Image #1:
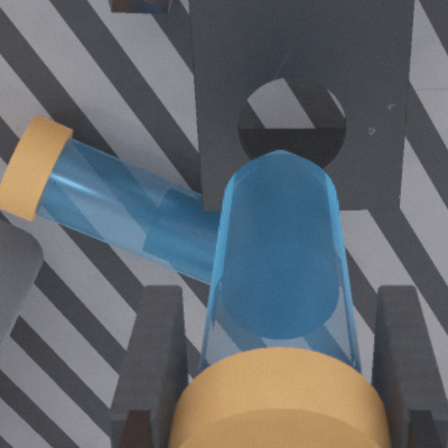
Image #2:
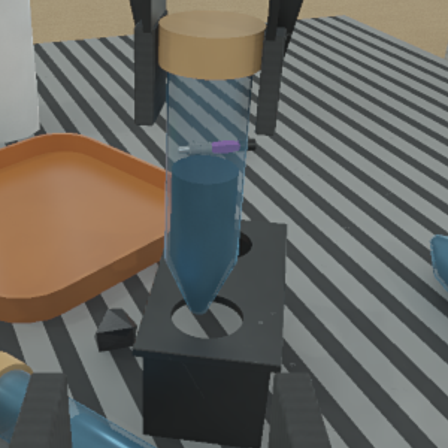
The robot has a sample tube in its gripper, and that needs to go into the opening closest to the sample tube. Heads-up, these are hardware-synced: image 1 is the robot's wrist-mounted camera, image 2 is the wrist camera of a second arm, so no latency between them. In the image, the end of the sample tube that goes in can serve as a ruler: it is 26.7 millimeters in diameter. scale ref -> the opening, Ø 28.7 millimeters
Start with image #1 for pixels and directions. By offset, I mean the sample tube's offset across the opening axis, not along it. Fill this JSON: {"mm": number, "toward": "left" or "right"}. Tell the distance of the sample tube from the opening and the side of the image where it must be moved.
{"mm": 3.2, "toward": "right"}

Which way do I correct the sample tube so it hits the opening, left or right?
right

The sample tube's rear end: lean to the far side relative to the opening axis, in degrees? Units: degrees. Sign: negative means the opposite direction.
-1

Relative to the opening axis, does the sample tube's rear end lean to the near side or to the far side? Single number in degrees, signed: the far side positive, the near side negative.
-1

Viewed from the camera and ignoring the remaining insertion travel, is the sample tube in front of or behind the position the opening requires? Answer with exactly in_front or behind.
behind
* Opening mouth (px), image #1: (292, 129)
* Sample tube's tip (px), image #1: (280, 161)
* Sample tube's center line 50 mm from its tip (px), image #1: (280, 268)
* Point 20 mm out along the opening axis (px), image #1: (293, 162)
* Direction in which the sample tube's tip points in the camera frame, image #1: [0.00, -0.46, 0.89]
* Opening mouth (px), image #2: (207, 315)
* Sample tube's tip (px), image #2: (198, 309)
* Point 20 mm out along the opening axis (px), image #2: (209, 273)
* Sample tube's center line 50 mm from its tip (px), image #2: (204, 192)
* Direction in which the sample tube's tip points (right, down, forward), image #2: [-0.02, 0.83, 0.56]
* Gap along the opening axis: 7.1 mm
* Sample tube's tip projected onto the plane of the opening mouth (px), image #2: (197, 323)
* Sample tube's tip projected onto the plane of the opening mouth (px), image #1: (280, 150)

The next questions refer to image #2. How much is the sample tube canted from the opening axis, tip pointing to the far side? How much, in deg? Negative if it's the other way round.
-1
